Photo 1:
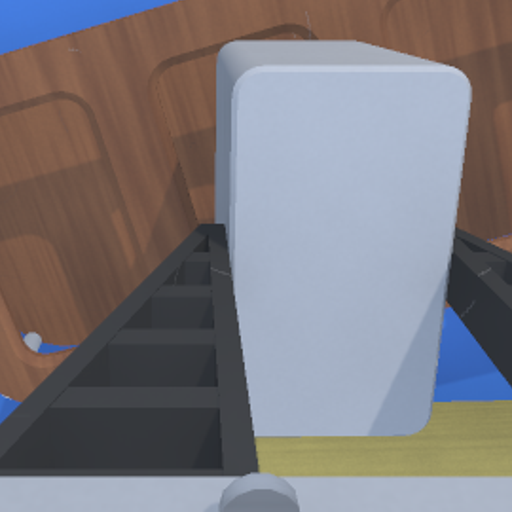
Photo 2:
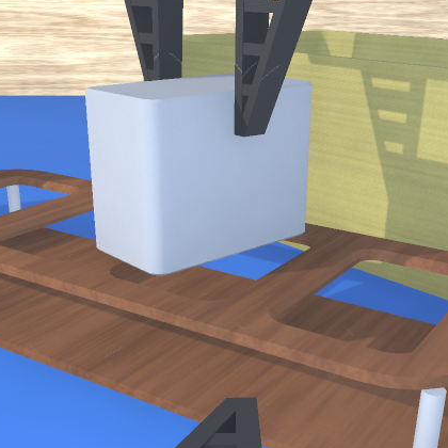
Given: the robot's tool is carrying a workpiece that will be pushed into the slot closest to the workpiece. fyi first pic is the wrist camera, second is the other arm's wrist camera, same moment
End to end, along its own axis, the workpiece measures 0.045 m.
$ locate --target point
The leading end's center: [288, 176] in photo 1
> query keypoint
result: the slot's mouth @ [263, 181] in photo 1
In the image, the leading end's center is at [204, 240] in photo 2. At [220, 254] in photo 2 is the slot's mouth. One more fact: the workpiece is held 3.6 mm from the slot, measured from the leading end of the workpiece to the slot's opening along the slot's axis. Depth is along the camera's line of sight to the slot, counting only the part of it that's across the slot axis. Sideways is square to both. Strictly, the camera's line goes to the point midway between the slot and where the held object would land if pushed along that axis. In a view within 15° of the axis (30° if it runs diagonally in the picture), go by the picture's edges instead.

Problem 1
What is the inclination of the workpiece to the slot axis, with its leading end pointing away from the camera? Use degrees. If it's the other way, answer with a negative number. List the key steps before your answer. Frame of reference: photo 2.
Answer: If it were straight, the workpiece would be seen about 71° from end-on
It's seen about 71° from end-on
Its rear end leans 71 - 71 = 0°
=> 0
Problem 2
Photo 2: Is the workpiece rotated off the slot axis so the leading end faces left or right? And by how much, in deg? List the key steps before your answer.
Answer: Leading end at [204, 240]
30 mm back along its center line: [203, 138]
If it were straight, that would be at [205, 138]
The difference has a component of 2.0 px left
At about 3.56 px/mm, that's 2.0 / 3.56 = 0.6 mm
Its rear end leans asin(0.6 / 30) = 1° that way, so its leading end points right
=> right, 1°
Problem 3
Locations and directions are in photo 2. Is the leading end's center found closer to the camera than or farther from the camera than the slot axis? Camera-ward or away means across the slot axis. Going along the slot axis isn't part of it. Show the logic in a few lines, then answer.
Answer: Photo 2: leading end at [204, 240], slot at [220, 254]
Photo 1: leading end at [288, 176], slot at [263, 181]
Let g be the gap along the axis, d the offset away from photo 2's camera, and s the offset to the right in photo 2
s ≈ -5.0 mm
In photo 2 it looks 4.1 mm out along the axis: 0.94 g + 0.34 d = 4.1
In photo 1 it looks 0.7 mm out along the axis: 0.34 g + 0.82 d + 0.46 s = 0.7
Solving: g = 3.6 mm, d = 2.2 mm
=> farther
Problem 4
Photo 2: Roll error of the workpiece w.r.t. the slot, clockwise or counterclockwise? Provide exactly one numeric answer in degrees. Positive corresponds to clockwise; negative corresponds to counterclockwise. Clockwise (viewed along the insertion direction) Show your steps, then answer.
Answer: Across its leading end, its midline runs from [124, 262] to [272, 221]
Matched to the slot, that would run from [144, 269] to [252, 216]
So it's rolled about 16° clockwise
=> 16
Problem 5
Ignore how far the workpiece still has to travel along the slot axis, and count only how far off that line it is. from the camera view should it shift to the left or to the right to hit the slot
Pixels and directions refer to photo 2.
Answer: to the right
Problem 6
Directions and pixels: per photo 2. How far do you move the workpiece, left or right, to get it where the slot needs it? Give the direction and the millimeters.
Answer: 5.0 mm right
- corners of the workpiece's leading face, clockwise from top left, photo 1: [220, 44], [369, 44], [349, 293], [217, 293]
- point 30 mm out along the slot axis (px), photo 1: [283, 236]
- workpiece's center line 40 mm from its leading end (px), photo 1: [332, 255]
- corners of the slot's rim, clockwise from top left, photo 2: [108, 272], [226, 219], [318, 238], [213, 300]
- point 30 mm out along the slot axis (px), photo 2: [222, 153]
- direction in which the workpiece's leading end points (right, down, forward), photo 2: [0.00, 0.91, 0.41]
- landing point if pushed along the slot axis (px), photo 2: [204, 251]
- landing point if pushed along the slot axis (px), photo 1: [286, 171]
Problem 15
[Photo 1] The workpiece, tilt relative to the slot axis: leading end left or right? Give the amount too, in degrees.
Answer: left, 1°
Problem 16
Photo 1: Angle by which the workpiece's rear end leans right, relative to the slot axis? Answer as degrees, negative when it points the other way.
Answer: 1
